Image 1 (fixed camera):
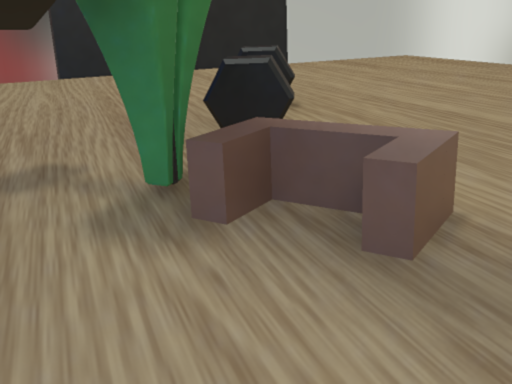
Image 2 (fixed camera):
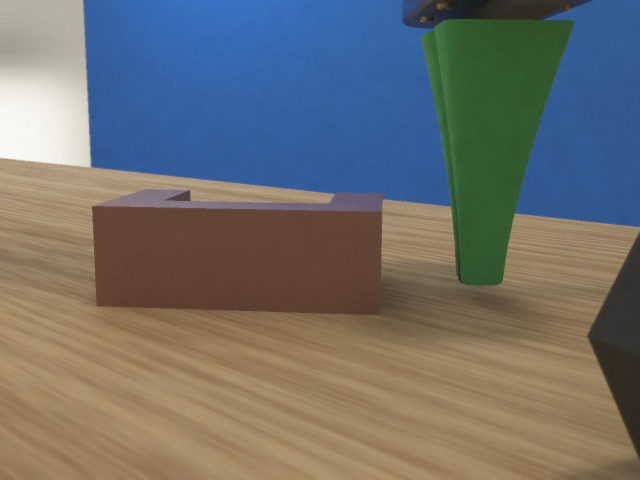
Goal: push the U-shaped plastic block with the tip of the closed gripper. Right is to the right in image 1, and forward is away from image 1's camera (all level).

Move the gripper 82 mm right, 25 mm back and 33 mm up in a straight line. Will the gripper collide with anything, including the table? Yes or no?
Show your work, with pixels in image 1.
Path of the gripper's tip: (164, 182) to (334, 120)
Height above the table: 5 mm to 38 mm
After 30 mm, a finger hits the U-shaped plastic block at (221, 128).
Answer: Yes
